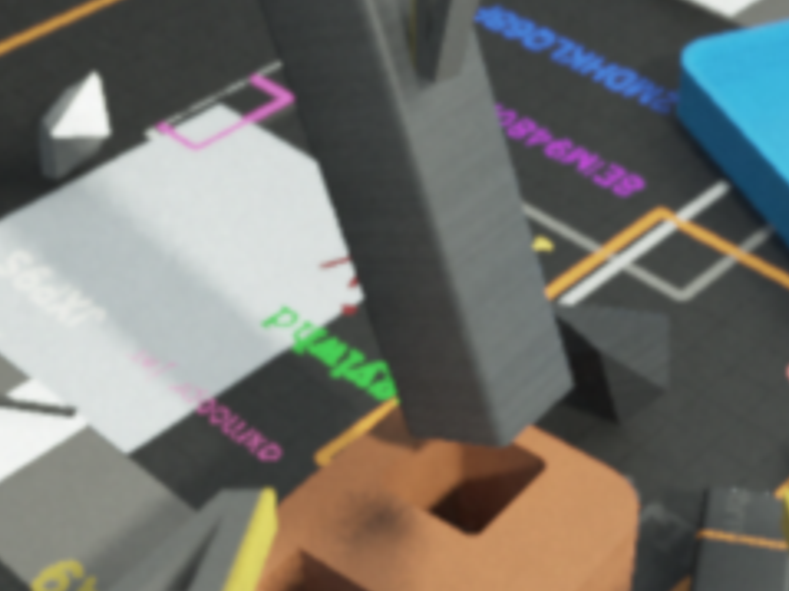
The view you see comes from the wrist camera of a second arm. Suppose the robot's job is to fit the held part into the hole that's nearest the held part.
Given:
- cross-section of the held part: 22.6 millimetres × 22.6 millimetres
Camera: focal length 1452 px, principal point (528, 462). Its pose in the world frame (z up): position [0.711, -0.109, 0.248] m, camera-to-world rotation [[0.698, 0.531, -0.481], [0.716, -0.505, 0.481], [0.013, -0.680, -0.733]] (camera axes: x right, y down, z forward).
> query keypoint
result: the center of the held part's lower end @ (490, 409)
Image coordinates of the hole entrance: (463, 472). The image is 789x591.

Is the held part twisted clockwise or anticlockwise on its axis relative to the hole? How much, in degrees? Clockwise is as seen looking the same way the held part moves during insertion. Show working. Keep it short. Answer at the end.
Across its tip, its midline runs from (442, 404) to (542, 414)
Matched to the hole, that would run from (444, 402) to (539, 416)
So it's rolled about 4° anticlockwise
Final answer: Anticlockwise, 4°

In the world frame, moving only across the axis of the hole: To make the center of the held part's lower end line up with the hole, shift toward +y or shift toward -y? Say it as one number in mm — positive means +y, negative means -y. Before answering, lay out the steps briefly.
Move to the right ≈ -5.1 mm, along [0.67, 0.74, 0.00]
Move away from the viewer ≈ -4.1 mm, along [-0.74, 0.67, 0.00]
y: -5.1 × 0.74 + -4.1 × 0.67 = -6.5 mm
Final answer: -6.5

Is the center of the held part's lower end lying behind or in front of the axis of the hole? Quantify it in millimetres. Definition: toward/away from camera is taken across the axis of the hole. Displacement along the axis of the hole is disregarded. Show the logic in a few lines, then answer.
Tip at (490, 409), hole at (463, 472)
Gap along the axis ≈ 11.9 mm
Pushed straight in, it lands at (491, 455)
Its miss has a component of 16.4 px away from the viewer
Scale that way ≈ 4.04 px/mm
Offset = 16.4 / 4.04 = 4.1 mm
Final answer: Behind, 4.1 mm

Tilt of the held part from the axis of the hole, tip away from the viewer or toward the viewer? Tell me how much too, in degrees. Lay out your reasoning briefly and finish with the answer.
If it were straight, the held part would be seen about 45° from end-on
It's seen about 64° from end-on
Its upper end leans 64 - 45 = 19° away from the viewer, so its tip points toward the viewer
Final answer: Toward, 19°

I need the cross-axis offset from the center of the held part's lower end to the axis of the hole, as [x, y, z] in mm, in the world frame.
[-0.4, -6.5, 0.0]

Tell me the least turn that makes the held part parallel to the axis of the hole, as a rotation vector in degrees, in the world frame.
[1, 23, 0]
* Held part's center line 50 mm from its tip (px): (407, 140)
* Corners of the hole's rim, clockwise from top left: (372, 481), (452, 408), (553, 462), (474, 541)
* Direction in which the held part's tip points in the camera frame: [0.26, 0.84, 0.48]
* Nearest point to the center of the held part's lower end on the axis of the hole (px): (462, 426)
